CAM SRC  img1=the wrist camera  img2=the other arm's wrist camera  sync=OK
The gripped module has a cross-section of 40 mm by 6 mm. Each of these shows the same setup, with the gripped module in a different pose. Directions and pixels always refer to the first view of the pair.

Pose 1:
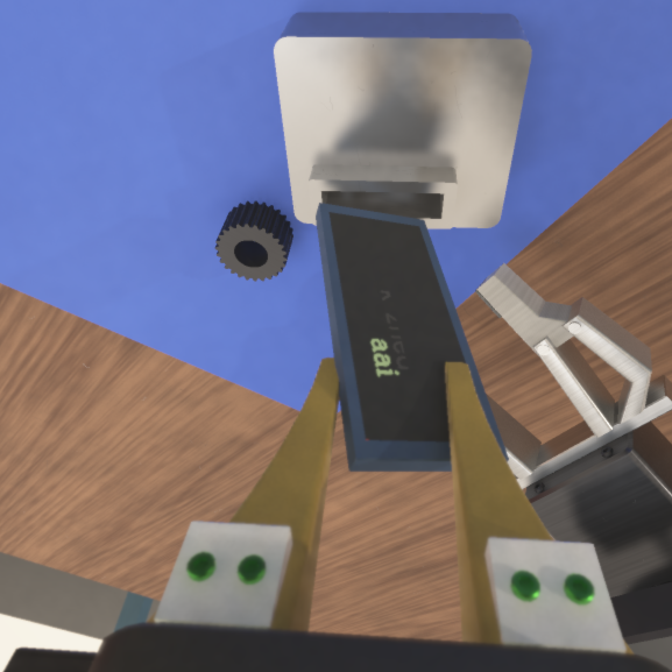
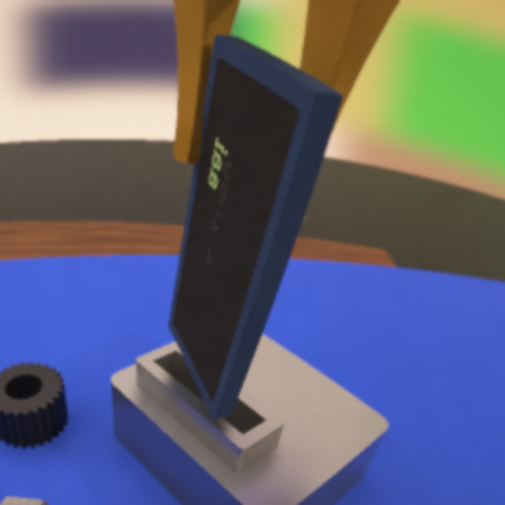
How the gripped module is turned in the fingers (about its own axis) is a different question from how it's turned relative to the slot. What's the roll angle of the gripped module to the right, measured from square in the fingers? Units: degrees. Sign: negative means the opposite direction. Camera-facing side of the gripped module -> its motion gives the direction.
18
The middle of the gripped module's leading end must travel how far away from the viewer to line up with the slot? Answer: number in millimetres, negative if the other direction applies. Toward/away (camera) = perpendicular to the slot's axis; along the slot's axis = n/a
-1.6
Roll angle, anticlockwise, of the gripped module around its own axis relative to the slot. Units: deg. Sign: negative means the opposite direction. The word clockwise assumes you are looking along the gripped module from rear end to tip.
-18
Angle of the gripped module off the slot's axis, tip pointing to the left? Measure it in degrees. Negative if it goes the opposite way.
12
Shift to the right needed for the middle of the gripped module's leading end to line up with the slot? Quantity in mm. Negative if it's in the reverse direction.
3.7
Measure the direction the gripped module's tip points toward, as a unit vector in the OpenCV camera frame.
[-0.15, -0.73, 0.66]
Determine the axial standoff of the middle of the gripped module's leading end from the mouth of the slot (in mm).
6.5 mm

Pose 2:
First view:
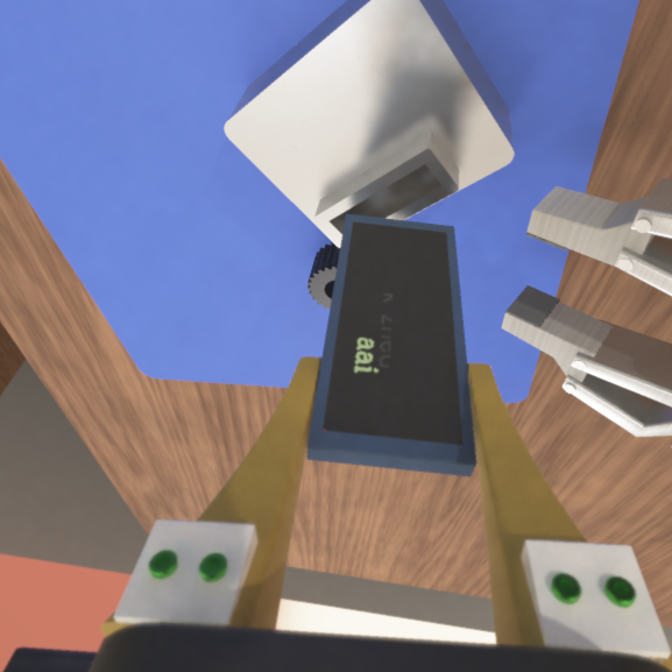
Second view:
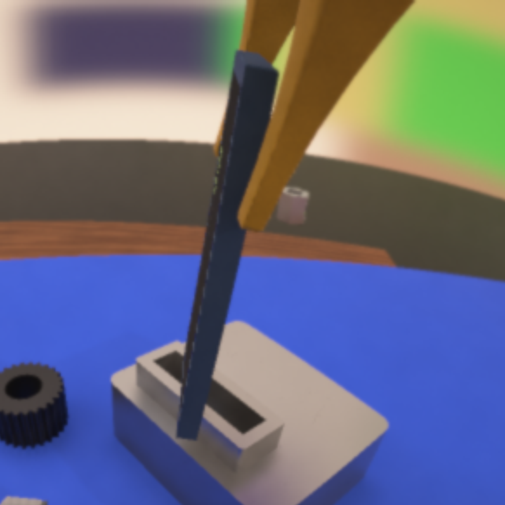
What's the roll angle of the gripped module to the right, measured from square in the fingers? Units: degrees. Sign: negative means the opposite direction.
6
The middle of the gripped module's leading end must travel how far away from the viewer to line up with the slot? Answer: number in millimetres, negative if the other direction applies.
-5.4
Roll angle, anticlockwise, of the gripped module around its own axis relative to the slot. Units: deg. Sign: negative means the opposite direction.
-43
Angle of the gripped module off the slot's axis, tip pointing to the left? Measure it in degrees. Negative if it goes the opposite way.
3
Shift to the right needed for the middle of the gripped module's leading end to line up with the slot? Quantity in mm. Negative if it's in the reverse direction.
-7.1
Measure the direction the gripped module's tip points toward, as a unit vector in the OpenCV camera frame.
[0.06, -0.69, 0.72]
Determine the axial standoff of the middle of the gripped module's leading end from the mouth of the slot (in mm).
4.2 mm

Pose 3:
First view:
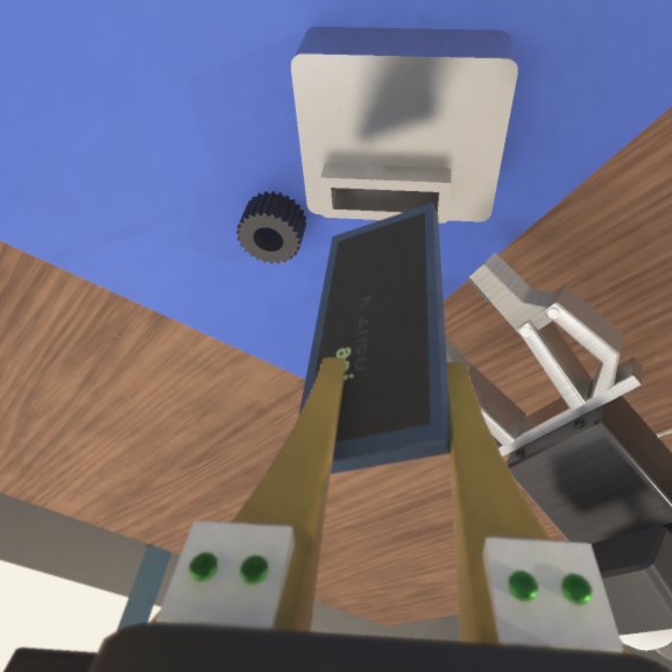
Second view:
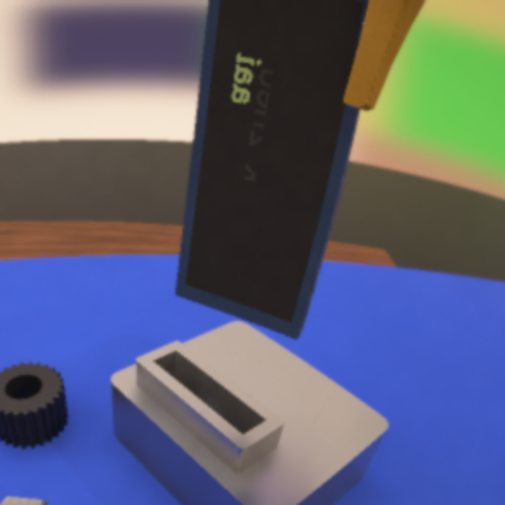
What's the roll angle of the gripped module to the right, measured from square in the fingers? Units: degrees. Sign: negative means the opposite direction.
-23
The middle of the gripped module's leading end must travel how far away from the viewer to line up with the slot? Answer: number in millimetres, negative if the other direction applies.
8.0
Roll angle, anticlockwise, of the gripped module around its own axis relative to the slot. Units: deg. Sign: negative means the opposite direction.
23
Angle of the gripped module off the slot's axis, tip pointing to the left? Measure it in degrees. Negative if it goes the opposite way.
2
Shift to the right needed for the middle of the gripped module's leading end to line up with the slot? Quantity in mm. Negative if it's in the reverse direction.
-1.0
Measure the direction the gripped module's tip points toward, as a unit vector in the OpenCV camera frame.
[0.06, -0.69, 0.72]
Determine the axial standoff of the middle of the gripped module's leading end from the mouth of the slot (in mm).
27.4 mm
